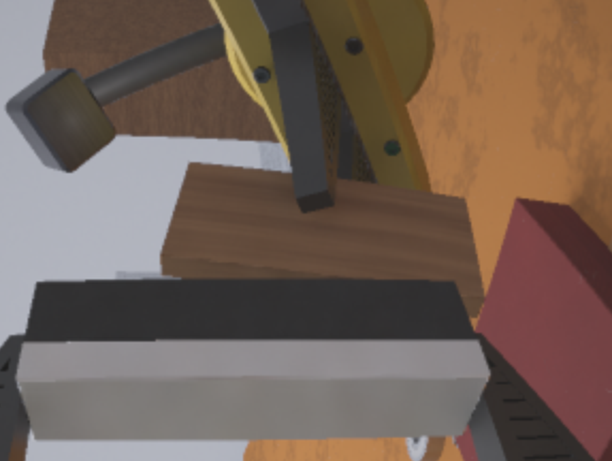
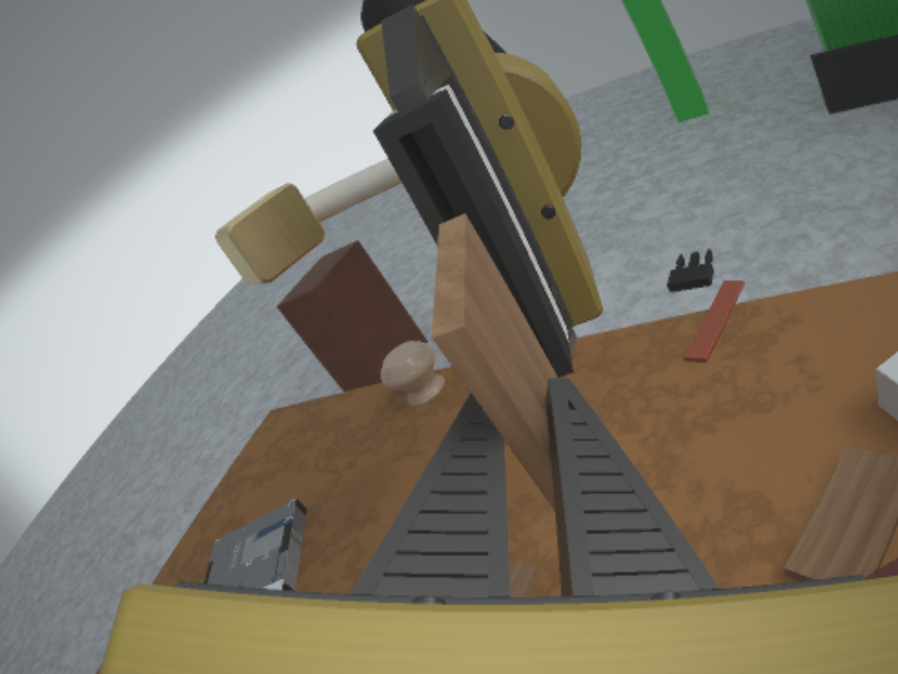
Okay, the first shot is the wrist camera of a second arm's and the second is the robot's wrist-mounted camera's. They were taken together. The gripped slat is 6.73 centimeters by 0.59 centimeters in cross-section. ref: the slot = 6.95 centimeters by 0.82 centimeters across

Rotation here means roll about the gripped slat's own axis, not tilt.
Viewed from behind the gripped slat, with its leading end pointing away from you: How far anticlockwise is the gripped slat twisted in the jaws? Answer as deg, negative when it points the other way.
26.5
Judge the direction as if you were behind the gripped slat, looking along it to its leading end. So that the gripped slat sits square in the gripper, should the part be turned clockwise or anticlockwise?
Clockwise
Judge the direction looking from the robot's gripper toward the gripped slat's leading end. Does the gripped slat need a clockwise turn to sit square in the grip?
Yes
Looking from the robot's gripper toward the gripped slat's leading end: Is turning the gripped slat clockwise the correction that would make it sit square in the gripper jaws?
Yes
